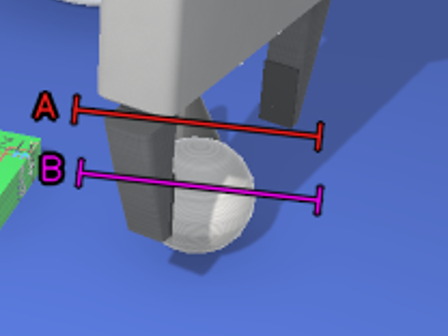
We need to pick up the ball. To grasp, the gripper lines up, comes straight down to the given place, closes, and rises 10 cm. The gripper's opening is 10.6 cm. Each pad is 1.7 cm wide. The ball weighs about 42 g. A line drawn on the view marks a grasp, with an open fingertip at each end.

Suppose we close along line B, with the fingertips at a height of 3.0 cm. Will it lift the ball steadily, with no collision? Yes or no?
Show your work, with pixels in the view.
Open fingertips: (79, 172) and (318, 200)
Way in: clear.
The fingers overlap it by 2.1 cm from their tips.
Width at the pads: 4.9 cm
Once gripped, the pads press on it about 10° from head-on.
Weight: about 42 g
Center of mass: (196, 195), 0.0 cm horizontally from the middle of where it's gripped
The pads can hold that.
Answer: Yes
